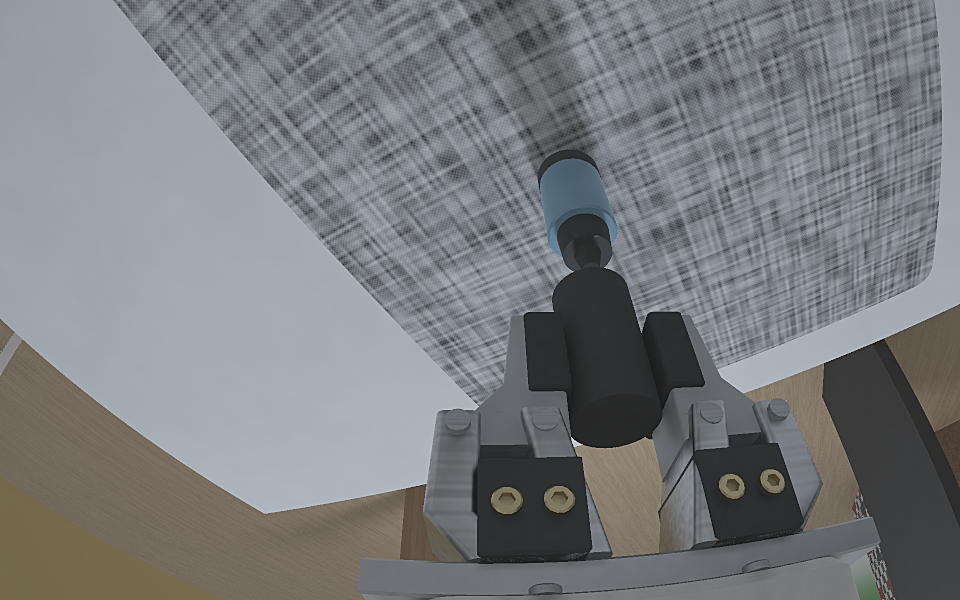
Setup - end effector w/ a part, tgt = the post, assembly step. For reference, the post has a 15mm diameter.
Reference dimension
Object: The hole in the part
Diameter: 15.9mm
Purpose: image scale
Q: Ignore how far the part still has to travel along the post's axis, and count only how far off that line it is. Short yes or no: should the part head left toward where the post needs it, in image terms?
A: No

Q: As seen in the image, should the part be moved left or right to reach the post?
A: Right
